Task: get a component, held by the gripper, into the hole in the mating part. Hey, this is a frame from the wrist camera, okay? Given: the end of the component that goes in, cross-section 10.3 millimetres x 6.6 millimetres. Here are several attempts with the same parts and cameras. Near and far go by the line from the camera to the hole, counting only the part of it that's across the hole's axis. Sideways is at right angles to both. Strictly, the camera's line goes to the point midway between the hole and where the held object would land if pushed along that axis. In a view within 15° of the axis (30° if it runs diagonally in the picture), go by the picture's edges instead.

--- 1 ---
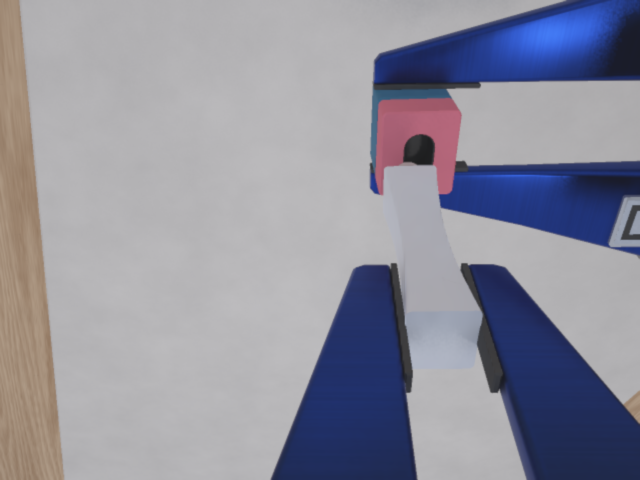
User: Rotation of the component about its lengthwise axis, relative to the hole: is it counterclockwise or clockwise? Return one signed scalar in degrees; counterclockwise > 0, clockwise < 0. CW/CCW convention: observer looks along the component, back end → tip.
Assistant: 1.4

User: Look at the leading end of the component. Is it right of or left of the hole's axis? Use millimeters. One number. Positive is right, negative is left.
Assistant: -4.6

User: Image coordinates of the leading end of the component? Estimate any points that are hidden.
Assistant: x=405, y=176

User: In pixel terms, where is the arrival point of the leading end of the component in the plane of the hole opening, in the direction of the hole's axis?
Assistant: x=405, y=175

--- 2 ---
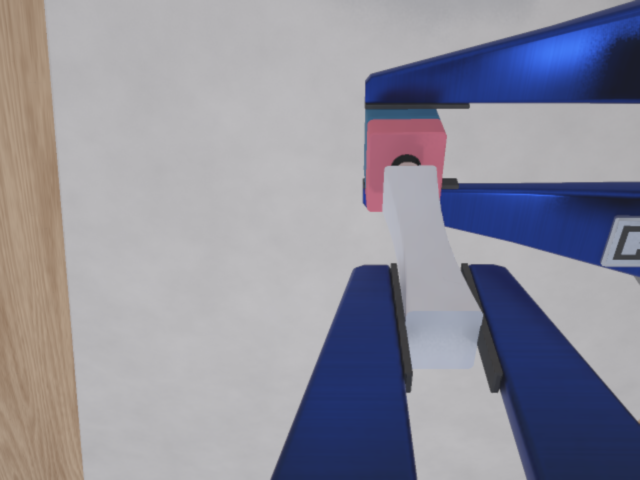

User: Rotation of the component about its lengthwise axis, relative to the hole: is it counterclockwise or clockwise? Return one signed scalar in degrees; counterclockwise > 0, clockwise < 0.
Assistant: 0.0

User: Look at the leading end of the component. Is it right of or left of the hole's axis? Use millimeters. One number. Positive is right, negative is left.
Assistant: 0.0

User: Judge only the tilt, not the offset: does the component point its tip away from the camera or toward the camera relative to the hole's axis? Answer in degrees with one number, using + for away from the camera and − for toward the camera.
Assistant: 0.0

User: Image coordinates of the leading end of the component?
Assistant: x=405, y=176

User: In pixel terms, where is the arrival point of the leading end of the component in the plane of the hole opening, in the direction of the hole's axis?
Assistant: x=405, y=174

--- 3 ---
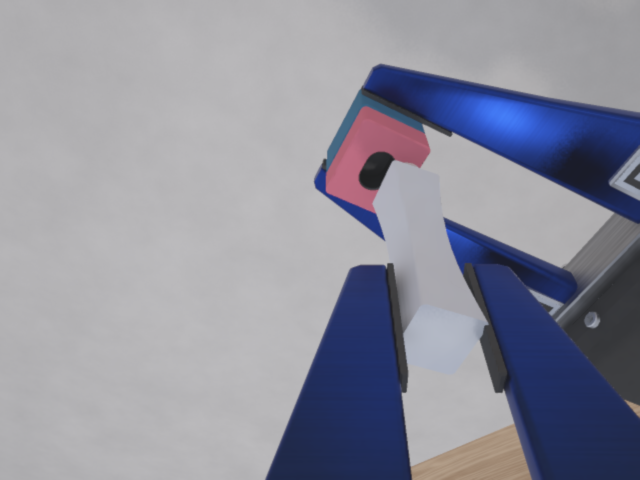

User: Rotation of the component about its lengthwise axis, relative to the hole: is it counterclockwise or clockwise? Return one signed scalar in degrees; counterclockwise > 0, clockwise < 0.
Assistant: 5.7

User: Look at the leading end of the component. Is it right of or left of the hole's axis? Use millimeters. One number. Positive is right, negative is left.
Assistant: 6.0

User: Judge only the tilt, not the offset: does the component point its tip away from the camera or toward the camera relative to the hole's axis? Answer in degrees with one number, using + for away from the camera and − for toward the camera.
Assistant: 0.0

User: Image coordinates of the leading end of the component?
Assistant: x=402, y=176

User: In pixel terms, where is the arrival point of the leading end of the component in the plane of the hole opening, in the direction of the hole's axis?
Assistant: x=401, y=174
